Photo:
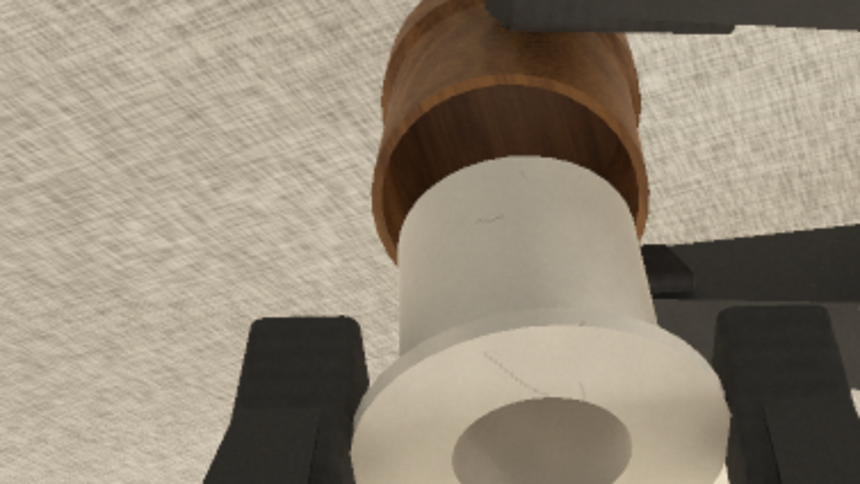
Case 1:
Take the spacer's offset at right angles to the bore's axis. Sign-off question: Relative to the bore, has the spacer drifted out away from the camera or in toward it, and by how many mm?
In toward the camera, 1.9 mm
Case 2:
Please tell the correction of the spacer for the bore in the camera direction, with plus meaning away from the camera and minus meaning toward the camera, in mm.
+1.9 mm
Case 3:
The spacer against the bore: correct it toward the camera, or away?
away
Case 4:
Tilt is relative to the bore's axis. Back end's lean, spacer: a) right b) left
a
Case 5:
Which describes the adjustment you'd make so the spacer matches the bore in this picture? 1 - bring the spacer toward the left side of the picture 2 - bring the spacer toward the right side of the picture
1
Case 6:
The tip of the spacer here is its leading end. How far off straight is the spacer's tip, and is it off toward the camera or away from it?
13°, toward the camera
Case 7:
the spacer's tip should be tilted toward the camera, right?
no
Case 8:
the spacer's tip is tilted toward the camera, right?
yes
